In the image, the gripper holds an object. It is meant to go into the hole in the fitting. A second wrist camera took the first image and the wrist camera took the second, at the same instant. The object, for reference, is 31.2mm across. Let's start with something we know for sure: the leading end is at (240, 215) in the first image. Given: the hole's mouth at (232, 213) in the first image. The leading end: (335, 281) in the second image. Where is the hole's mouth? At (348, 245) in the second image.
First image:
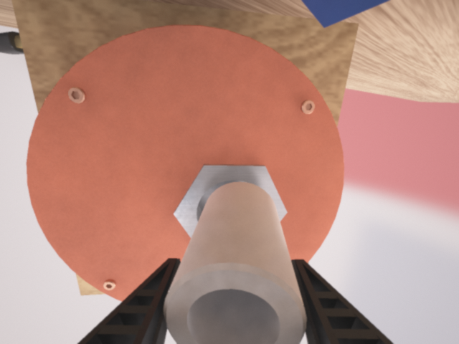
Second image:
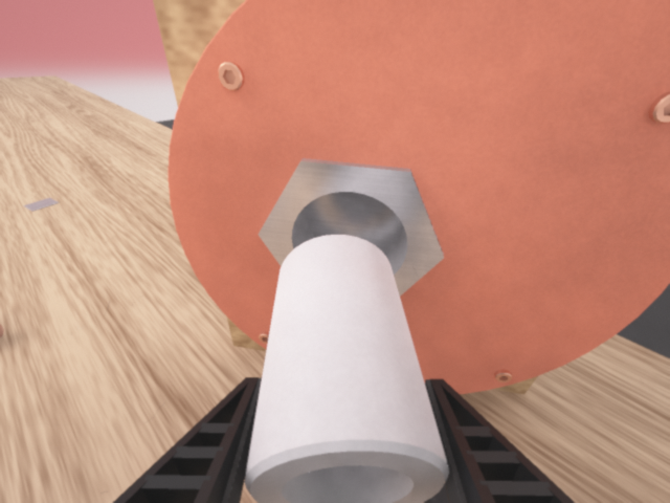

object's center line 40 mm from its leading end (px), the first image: (234, 296)
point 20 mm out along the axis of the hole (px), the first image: (238, 239)
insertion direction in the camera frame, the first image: [-0.11, -0.32, 0.94]
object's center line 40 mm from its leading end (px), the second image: (344, 438)
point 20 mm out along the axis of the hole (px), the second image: (337, 291)
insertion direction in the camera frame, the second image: [0.16, -0.57, 0.81]
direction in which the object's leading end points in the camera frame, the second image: [-0.04, -0.60, 0.80]
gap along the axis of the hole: 11.0 mm
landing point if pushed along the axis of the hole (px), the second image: (341, 258)
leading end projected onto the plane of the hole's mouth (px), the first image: (236, 204)
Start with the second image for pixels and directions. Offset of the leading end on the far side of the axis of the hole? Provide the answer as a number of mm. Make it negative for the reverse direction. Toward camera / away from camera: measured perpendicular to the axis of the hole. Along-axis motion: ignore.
5.1
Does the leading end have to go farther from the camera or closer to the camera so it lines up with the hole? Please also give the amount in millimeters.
closer, 5.1 mm
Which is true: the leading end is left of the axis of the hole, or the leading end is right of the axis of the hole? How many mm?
left, 1.0 mm
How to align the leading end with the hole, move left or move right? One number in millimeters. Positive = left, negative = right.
-1.0
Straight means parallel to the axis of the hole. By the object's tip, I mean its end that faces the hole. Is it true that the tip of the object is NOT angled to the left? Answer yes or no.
no
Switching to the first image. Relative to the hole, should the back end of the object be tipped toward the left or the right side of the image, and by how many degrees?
Toward the right side, 10 degrees
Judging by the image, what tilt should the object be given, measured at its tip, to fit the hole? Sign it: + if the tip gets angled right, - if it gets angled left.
-10°
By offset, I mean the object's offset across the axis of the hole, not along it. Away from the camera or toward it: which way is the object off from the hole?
toward
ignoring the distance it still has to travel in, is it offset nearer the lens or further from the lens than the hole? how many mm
nearer the lens, 4.2 mm
